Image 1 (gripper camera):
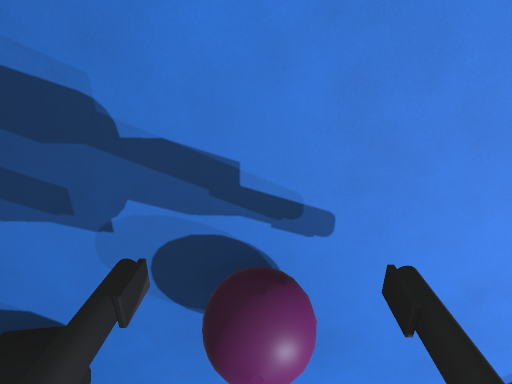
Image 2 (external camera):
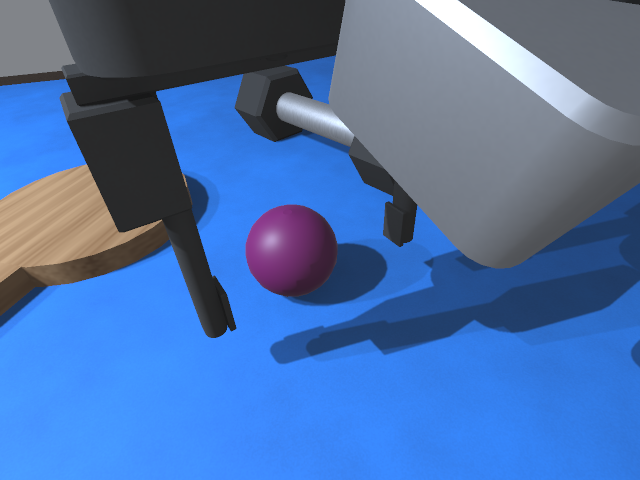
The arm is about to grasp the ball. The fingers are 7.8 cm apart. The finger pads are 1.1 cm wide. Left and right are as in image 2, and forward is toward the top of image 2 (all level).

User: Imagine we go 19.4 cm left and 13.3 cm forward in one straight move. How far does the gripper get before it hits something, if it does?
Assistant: All the way
